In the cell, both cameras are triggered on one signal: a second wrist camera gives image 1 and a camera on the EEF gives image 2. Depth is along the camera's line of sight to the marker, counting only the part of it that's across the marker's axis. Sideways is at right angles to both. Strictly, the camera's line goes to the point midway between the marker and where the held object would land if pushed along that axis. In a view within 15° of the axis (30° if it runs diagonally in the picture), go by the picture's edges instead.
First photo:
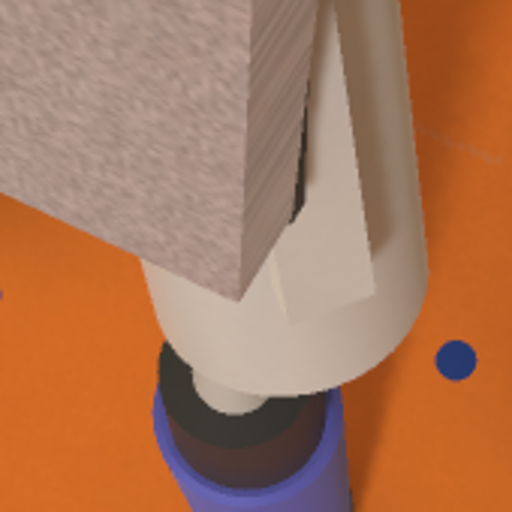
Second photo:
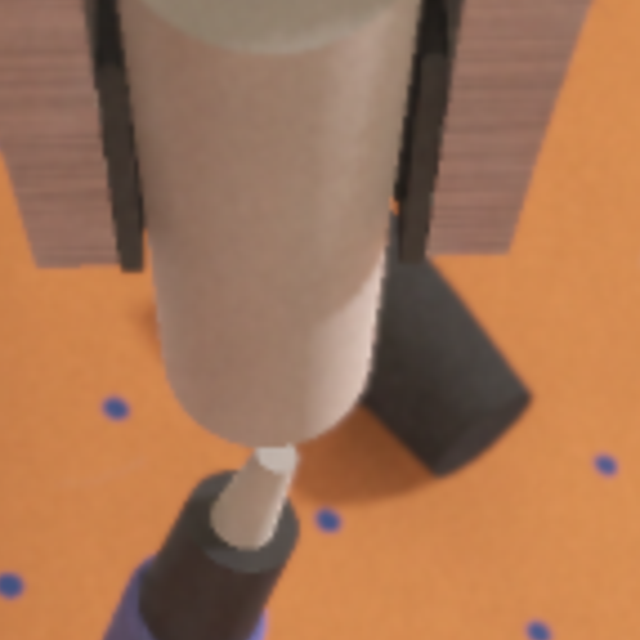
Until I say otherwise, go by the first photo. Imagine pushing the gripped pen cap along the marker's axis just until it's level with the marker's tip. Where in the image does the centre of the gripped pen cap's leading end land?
[295, 313]
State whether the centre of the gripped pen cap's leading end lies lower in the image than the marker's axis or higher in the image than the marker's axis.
Higher
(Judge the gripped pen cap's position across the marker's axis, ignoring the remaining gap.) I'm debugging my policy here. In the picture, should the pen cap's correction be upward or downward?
Downward
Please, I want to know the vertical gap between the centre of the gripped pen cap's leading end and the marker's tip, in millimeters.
8.6 mm
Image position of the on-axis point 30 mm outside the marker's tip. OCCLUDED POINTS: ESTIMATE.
[187, 212]
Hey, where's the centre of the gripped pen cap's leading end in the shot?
[290, 280]
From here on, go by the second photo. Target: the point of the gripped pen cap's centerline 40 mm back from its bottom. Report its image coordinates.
[268, 49]
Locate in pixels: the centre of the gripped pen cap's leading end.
[266, 351]
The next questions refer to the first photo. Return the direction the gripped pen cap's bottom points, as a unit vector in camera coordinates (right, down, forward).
[0.14, 0.42, 0.90]
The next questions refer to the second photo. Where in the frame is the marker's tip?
[277, 454]
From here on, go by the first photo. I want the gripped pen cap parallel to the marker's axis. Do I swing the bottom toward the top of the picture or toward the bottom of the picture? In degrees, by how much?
Up, 21 degrees
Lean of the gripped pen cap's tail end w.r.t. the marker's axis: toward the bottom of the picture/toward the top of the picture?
Up
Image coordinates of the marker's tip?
[225, 340]
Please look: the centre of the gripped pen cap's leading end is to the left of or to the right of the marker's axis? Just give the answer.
Right
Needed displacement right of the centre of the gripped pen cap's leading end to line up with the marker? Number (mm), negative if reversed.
-4.0
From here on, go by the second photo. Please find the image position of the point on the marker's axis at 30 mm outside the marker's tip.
[413, 193]
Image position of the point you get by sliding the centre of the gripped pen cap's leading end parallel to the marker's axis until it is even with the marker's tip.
[234, 418]
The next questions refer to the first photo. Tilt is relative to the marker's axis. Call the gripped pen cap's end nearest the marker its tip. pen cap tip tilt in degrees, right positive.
4
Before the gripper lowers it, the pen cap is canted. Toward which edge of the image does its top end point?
Left
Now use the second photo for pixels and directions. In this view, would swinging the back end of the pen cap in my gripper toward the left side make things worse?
Yes
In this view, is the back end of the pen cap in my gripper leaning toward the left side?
Yes
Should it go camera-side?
Yes.
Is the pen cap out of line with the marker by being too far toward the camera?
No
